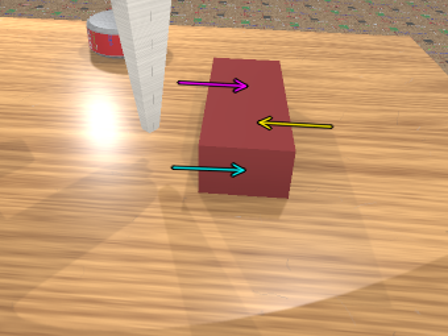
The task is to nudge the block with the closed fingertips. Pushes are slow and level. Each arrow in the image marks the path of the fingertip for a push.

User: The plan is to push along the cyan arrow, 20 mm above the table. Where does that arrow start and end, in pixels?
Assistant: From (173, 167) to (243, 170)

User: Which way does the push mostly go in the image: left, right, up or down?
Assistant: right

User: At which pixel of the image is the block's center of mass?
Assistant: (245, 116)

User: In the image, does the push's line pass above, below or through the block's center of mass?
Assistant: Below it

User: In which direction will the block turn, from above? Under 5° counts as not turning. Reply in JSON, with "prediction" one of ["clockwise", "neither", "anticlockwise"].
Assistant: {"prediction": "anticlockwise"}
